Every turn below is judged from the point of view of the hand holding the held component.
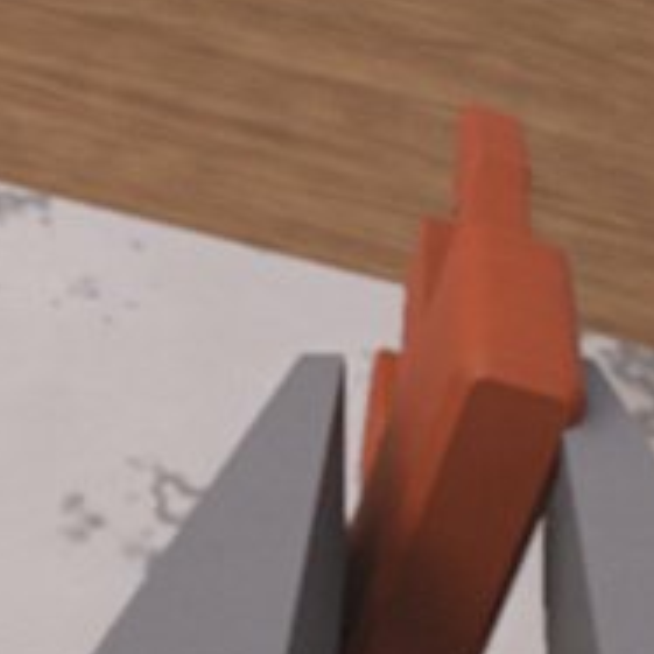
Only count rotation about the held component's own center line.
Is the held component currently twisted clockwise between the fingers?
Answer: Yes
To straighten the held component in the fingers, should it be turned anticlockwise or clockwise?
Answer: Anticlockwise
